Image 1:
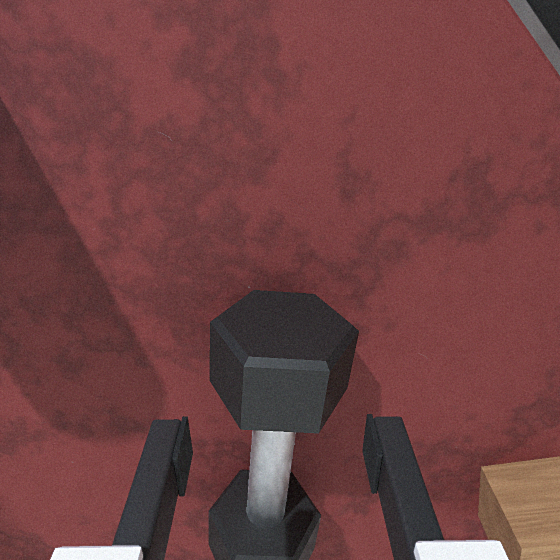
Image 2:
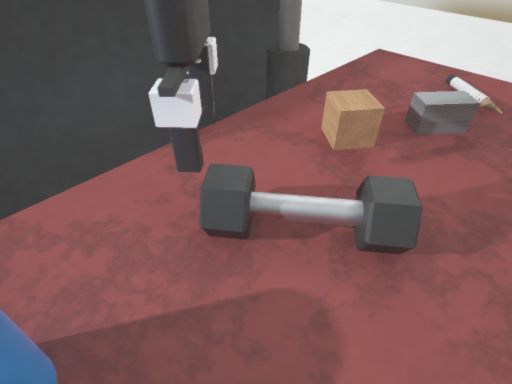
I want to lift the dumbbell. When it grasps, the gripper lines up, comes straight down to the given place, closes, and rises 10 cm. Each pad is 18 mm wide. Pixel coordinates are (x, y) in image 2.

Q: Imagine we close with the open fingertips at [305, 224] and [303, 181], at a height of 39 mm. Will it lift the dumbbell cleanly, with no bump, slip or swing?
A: No.
